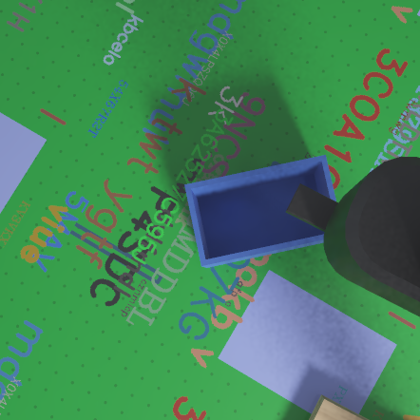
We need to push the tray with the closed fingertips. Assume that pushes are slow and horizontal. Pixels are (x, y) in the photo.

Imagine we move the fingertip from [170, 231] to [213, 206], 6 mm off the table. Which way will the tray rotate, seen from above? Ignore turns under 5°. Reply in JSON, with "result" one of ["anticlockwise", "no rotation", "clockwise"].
{"result": "clockwise"}
